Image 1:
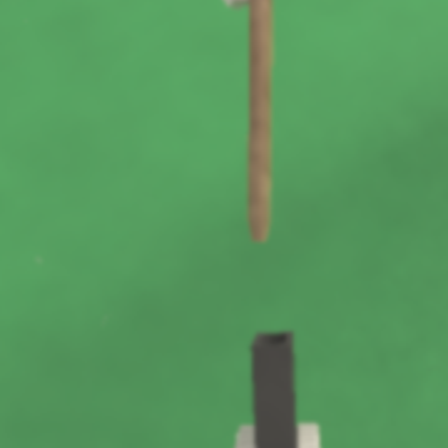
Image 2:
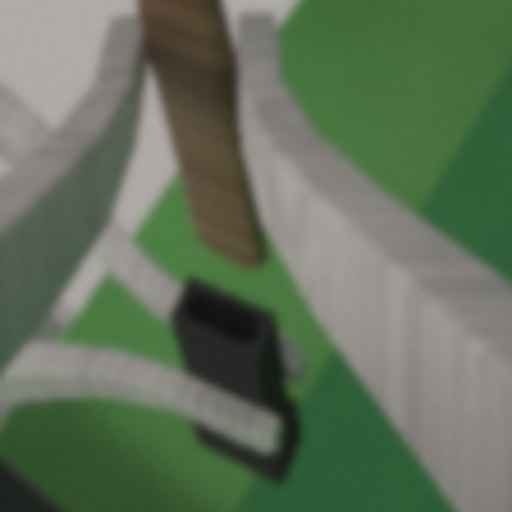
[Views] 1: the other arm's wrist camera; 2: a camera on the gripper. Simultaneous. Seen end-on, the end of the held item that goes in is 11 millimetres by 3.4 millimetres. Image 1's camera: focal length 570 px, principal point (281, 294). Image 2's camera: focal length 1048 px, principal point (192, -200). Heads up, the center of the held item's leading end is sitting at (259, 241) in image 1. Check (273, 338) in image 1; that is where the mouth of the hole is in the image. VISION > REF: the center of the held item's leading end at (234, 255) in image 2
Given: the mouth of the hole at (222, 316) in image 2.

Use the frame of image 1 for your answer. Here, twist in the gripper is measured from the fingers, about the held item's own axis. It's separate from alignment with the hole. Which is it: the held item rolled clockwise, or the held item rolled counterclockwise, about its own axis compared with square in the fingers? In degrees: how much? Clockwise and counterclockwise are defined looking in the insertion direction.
Clockwise, 28°
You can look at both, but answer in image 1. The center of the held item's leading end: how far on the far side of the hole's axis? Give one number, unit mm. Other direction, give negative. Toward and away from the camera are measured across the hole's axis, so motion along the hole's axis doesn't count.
2.8
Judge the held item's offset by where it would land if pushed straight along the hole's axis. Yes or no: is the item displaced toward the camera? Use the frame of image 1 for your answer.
No
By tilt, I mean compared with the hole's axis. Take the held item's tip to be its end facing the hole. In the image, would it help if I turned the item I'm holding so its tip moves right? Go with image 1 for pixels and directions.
Yes
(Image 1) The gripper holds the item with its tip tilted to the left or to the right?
The tip is tilted to the left.
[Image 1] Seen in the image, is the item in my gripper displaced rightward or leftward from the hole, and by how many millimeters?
Leftward, 2.0 mm
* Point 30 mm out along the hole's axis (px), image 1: (267, 172)
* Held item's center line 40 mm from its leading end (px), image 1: (261, 18)
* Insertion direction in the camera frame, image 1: [0.03, 0.99, 0.10]
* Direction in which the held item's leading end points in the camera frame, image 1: [-0.01, 1.00, 0.08]
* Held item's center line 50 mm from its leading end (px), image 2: (191, 57)
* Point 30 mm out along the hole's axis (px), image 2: (200, 217)
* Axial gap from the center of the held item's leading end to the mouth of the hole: 17.7 mm
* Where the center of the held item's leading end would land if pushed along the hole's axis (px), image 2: (244, 310)
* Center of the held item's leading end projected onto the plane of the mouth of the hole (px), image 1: (262, 336)
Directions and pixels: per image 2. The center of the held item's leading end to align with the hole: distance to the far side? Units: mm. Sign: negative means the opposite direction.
-0.1
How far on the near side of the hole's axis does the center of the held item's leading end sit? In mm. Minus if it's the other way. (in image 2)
-0.1
